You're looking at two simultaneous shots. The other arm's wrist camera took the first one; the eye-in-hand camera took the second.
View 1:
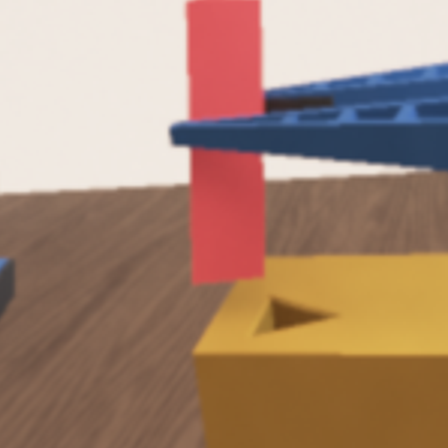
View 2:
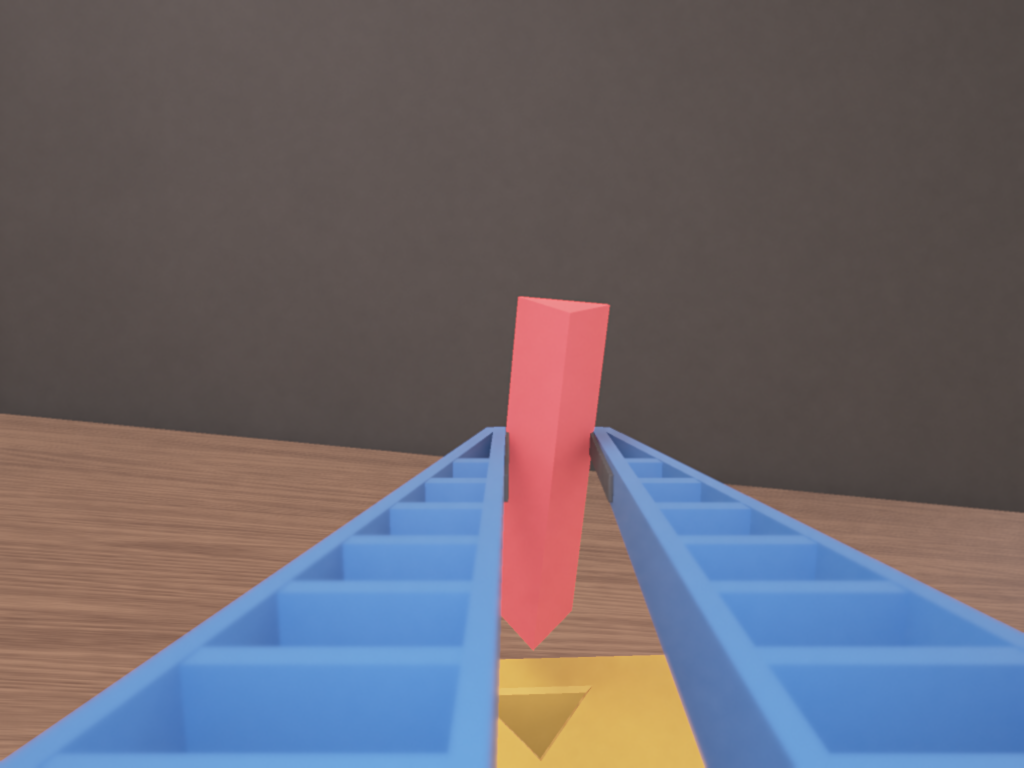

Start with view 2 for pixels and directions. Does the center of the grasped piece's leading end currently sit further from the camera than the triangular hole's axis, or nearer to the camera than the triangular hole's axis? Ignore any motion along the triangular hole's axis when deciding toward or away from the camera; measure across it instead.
Further

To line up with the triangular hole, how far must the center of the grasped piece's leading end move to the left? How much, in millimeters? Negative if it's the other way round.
-0.6

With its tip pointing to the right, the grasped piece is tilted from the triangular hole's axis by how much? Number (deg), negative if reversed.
-5.2

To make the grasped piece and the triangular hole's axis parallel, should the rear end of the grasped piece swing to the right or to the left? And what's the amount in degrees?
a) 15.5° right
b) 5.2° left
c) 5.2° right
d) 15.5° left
b

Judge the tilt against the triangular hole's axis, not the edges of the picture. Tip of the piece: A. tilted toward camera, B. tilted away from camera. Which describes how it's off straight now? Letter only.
B

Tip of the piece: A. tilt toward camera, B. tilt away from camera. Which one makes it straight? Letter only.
A

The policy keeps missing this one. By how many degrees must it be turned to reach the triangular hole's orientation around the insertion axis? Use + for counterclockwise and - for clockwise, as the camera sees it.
2.9°

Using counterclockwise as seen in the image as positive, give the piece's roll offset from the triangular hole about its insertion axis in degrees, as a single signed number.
-2.9
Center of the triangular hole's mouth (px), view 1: [285, 315]
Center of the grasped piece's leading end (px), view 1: [224, 274]
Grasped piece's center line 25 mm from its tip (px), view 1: [222, 173]
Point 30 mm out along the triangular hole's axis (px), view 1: [271, 198]
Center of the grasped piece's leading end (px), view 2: [531, 620]
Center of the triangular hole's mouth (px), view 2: [534, 709]
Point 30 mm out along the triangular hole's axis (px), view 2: [535, 561]
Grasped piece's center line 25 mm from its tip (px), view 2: [543, 510]
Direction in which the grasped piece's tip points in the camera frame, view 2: [-0.09, 0.96, 0.25]
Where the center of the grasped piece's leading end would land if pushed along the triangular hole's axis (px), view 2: [531, 668]
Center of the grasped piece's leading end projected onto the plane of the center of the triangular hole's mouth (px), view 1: [230, 314]

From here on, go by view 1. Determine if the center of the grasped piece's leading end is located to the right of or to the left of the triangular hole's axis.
Left

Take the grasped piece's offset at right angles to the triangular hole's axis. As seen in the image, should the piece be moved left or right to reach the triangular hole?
Right

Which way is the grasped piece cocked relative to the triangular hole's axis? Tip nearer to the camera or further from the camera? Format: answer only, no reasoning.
Nearer

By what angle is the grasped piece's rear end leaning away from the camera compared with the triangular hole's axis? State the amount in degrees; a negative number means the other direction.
+3.3
